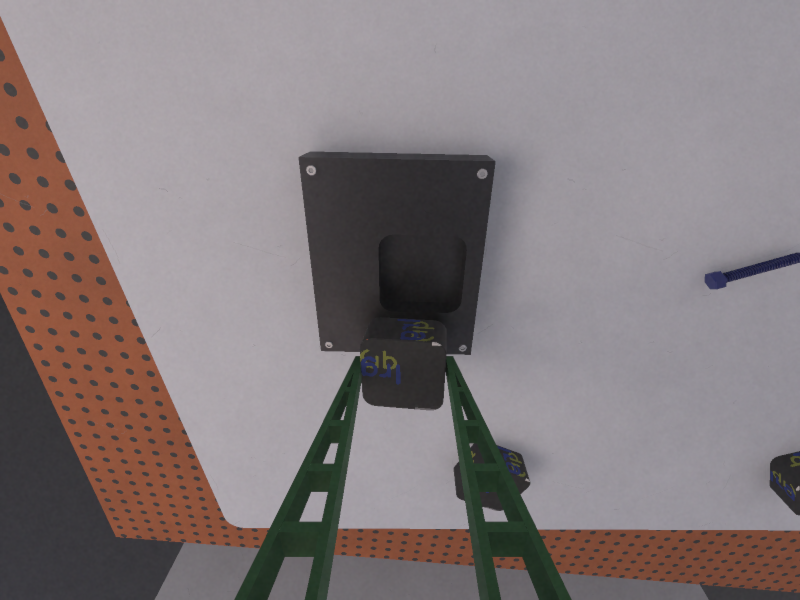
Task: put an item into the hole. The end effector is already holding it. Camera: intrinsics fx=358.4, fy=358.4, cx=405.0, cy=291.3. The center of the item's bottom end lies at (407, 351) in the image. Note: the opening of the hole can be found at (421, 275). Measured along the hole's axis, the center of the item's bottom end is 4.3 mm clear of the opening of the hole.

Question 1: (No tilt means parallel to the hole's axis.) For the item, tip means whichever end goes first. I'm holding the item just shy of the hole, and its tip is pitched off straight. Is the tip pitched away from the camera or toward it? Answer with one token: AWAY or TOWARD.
AWAY
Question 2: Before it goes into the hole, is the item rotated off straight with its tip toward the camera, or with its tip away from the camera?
It's rotated with its tip away from the camera.
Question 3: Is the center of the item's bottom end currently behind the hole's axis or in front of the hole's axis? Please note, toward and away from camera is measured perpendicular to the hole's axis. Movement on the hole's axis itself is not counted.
behind
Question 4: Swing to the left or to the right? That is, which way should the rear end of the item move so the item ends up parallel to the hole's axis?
right
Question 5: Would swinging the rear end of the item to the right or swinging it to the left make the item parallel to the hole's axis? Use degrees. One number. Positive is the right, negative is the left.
5
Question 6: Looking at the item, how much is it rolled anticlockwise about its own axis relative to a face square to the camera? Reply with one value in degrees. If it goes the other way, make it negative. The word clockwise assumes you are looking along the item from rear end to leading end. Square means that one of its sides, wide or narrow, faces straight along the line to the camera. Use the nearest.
8
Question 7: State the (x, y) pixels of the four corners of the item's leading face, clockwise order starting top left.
(368, 316), (446, 321), (442, 384), (371, 378)
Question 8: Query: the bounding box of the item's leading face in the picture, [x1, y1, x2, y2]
[368, 316, 446, 384]
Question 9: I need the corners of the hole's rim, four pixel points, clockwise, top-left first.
(378, 234), (468, 236), (460, 313), (379, 311)
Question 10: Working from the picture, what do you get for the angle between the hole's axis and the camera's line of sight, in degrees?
26
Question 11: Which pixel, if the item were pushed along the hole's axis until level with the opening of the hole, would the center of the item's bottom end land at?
(407, 347)
